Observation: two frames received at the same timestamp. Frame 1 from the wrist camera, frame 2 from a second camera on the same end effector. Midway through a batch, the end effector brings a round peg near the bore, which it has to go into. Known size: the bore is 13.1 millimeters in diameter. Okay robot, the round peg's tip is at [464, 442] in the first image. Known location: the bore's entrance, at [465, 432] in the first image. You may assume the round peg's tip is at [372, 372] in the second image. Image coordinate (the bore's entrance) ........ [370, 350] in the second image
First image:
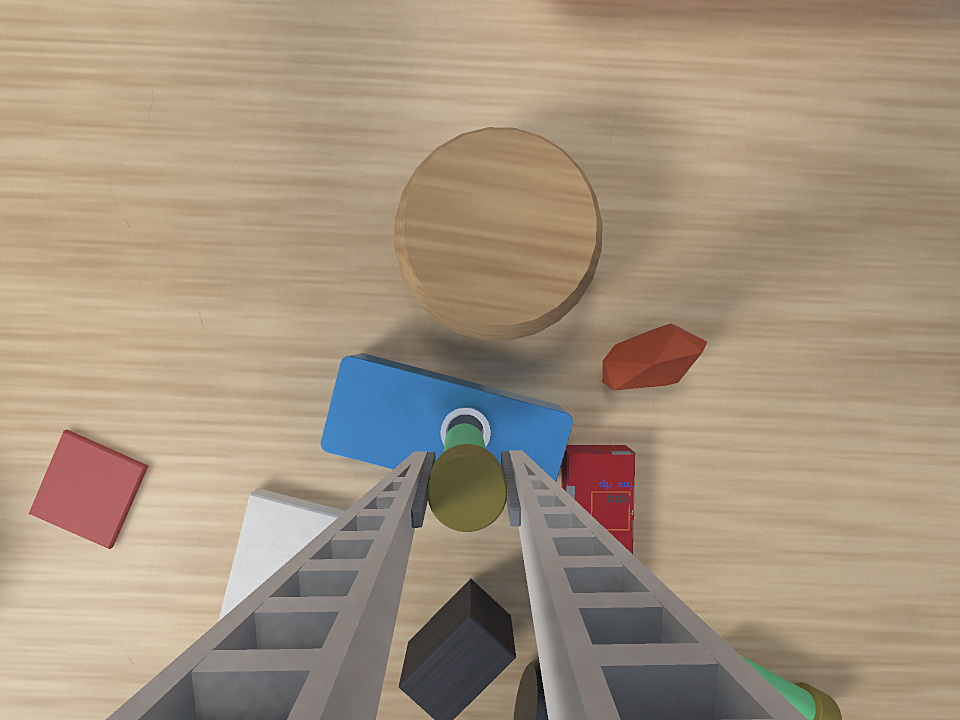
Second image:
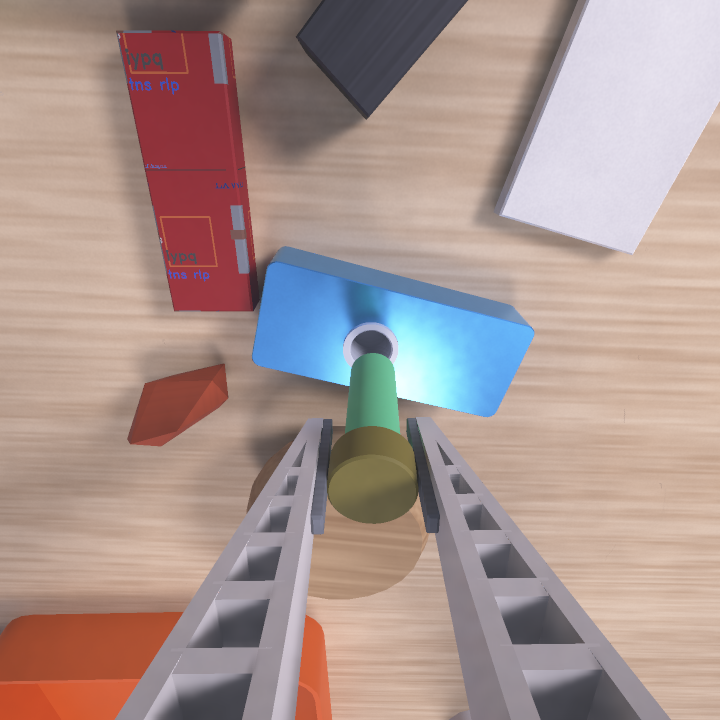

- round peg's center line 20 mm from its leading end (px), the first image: [465, 459]
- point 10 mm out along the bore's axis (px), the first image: [464, 439]
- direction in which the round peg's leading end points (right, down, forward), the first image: [-0.05, -0.06, 1.00]
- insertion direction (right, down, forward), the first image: [-0.01, -0.06, 1.00]
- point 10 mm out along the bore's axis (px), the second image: [371, 364]
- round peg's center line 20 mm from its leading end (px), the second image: [372, 411]
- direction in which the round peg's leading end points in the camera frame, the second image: [0.03, -0.47, 0.88]
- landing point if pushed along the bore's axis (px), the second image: [371, 350]
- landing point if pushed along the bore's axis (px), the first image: [465, 432]

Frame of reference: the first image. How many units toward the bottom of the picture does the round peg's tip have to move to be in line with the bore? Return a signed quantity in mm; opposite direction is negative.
0.0

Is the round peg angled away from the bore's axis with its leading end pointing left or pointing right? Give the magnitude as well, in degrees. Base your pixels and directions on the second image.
2° right
